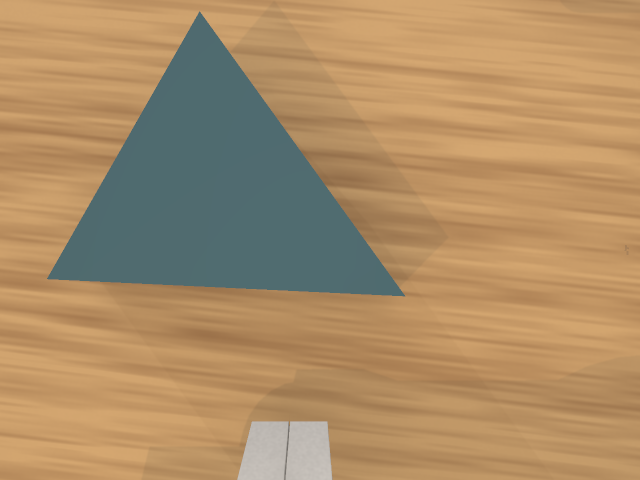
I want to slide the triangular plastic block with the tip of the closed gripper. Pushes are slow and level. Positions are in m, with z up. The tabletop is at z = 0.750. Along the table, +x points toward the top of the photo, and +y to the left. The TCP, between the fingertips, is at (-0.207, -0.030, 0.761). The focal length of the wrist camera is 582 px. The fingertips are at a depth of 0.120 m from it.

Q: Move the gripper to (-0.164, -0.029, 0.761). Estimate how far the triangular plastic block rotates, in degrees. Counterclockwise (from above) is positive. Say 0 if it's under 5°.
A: 14

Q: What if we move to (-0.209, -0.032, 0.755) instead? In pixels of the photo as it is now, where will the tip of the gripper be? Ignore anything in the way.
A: (300, 453)

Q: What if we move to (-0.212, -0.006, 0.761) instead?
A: (173, 476)
